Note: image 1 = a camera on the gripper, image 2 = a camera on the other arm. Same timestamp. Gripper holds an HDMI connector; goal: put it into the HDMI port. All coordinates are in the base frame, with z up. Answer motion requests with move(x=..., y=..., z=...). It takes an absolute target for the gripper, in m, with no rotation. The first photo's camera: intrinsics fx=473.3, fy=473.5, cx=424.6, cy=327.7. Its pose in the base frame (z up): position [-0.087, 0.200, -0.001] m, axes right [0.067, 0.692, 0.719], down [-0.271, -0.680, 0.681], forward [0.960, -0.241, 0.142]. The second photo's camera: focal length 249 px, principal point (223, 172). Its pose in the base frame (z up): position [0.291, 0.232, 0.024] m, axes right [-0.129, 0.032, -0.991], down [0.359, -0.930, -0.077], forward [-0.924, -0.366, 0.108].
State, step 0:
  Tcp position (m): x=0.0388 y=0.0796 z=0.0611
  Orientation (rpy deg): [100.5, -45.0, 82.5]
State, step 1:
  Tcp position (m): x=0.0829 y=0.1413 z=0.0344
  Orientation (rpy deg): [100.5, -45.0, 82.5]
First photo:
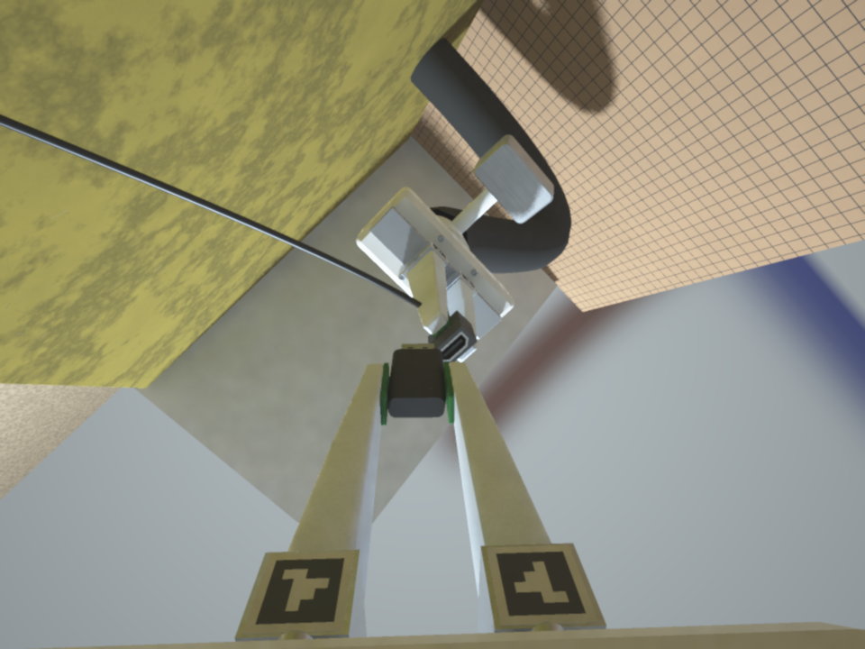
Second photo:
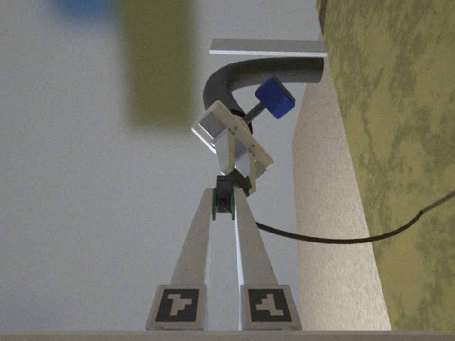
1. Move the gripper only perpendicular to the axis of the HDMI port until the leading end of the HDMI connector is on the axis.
move(x=0.0847, y=0.1501, z=0.0479)
